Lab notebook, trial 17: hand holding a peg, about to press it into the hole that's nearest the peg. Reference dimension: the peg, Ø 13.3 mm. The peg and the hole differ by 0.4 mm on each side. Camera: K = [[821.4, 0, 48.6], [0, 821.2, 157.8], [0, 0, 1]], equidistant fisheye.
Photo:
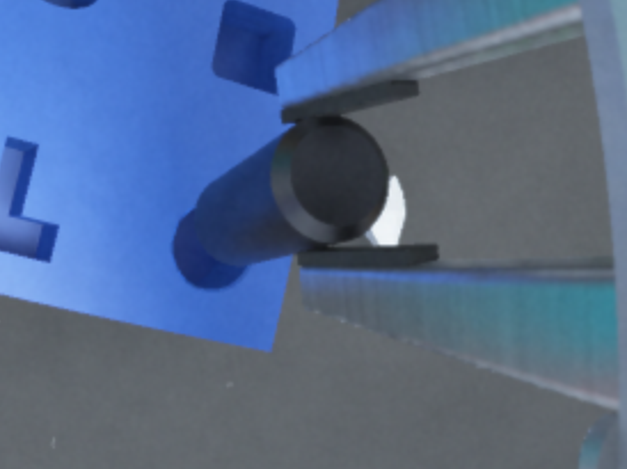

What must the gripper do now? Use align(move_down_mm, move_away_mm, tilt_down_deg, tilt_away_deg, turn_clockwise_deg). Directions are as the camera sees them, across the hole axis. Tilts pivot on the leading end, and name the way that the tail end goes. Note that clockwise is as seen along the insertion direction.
align(4.0, 3.3, 6, 9, 0)
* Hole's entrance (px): (214, 246)
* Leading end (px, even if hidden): (236, 220)
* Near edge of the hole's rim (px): (173, 245)
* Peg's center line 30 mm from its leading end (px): (309, 188)
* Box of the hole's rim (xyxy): [174, 203, 252, 289]
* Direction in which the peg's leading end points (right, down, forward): [-0.05, 0.19, 0.98]
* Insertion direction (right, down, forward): [-0.20, 0.08, 0.98]
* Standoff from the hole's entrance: 15.6 mm
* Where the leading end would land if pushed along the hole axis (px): (196, 221)
